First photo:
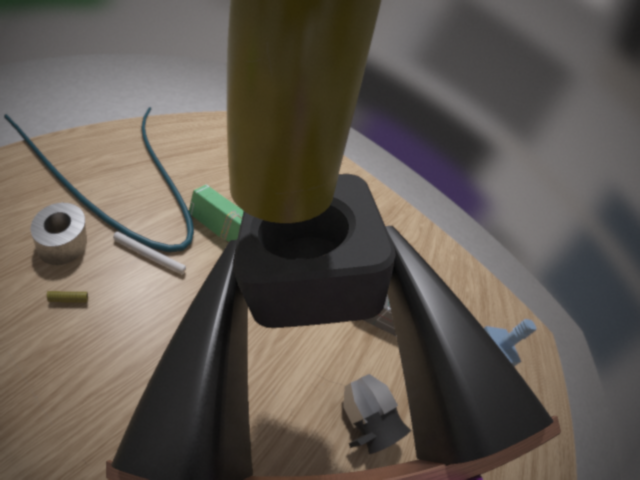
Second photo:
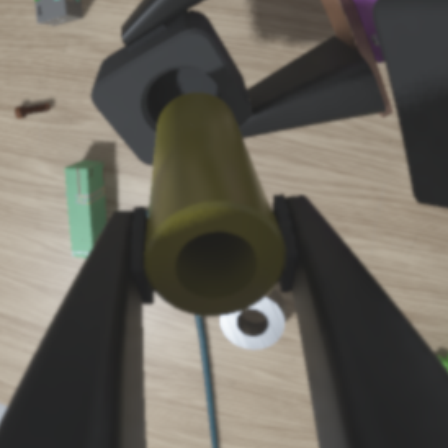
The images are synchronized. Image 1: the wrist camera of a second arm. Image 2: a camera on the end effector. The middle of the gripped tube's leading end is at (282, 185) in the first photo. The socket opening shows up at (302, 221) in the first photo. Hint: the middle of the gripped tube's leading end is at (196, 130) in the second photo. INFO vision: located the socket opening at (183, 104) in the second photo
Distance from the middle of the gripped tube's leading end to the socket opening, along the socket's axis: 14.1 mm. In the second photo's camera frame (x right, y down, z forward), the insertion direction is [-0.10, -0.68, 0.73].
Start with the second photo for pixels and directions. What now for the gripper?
Swing the gripped tube's tail end 13° further from the camera, pivoting on its leading end. Shift the gripped tube 4.0 mm to the left and 2.6 mm nearer to the camera. Then guide it straight in.
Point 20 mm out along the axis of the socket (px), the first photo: (295, 159)
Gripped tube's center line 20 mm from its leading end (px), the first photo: (289, 114)
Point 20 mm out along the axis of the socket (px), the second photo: (185, 134)
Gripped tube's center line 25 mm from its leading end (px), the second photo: (200, 158)
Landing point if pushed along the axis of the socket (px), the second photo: (195, 110)
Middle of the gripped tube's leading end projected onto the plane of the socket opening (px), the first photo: (288, 227)
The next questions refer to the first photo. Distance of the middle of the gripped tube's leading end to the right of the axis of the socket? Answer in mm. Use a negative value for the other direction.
-4.3
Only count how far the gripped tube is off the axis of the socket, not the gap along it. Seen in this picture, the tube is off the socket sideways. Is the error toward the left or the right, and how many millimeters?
Toward the left, 4.3 mm
